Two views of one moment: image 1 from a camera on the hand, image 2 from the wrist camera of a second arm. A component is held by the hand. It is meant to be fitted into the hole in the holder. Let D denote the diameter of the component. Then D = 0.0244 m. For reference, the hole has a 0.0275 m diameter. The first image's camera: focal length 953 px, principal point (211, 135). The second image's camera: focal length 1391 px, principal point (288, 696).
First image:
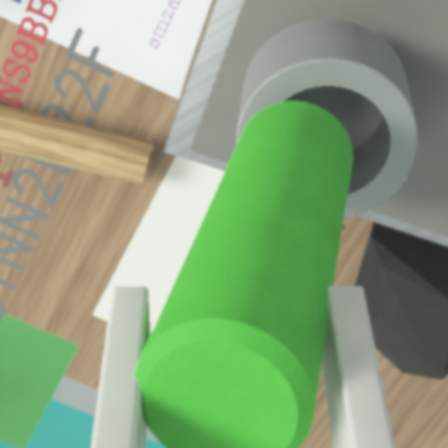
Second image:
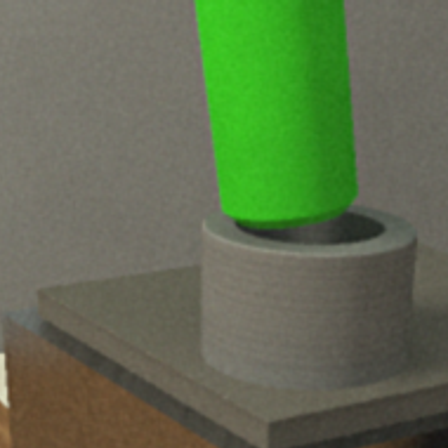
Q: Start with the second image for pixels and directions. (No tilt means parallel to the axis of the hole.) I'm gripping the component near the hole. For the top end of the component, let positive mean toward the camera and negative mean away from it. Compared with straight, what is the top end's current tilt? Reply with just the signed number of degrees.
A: 2

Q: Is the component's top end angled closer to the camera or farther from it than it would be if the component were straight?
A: It's angled closer to the camera.

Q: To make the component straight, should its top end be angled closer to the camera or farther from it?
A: It should be angled farther from the camera.

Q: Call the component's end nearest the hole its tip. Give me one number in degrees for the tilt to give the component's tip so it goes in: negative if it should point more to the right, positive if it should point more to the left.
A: +8°

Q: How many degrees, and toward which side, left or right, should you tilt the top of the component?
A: 8 degrees, right

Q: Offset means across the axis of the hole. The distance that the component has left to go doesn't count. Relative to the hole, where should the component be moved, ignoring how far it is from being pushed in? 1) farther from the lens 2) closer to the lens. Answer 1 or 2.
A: 1

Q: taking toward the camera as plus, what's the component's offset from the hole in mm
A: +5.6 mm

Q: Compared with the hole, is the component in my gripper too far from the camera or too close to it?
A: It's too close to the camera.

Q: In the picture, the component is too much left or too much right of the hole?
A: Too much left

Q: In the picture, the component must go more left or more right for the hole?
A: More right

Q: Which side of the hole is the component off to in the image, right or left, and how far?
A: Left, 3.5 mm
